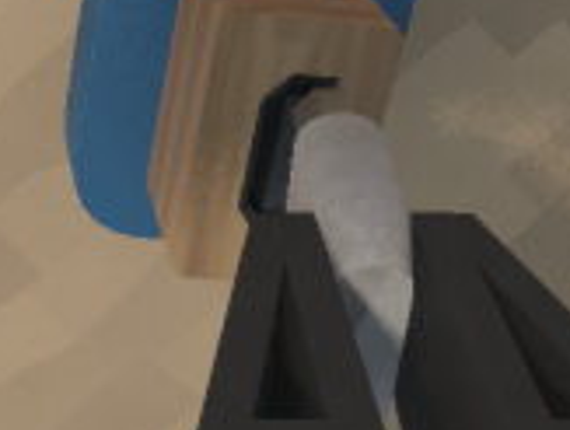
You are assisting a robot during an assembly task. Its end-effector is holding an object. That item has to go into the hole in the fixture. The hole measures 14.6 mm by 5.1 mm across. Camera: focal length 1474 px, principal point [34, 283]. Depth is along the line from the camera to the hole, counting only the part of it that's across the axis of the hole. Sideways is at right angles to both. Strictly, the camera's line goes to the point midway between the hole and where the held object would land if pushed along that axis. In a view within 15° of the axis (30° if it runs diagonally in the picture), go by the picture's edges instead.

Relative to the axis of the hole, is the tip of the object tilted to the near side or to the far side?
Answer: near side

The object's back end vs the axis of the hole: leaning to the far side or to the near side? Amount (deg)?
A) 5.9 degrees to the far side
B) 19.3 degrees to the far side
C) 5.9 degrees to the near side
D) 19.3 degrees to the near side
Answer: A

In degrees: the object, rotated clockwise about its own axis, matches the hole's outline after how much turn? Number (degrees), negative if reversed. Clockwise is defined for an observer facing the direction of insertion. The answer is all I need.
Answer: +7.9

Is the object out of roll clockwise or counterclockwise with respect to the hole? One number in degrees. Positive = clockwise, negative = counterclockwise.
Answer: -7.9

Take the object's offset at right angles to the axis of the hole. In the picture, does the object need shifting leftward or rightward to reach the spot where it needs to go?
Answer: It needs shifting leftward.

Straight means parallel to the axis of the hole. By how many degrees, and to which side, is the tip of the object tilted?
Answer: 7.3° to the right

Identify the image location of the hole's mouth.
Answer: [284, 157]

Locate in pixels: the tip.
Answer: [310, 156]

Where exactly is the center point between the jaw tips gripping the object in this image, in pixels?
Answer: [349, 285]

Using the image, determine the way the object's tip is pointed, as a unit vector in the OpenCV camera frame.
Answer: [0.00, -0.61, 0.80]

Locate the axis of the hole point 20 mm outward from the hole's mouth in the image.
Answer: [337, 261]

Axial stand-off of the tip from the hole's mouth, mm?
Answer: 1.2 mm

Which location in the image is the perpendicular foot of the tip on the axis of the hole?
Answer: [286, 163]

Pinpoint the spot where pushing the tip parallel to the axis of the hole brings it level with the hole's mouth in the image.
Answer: [307, 150]

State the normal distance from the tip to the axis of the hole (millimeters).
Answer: 2.1
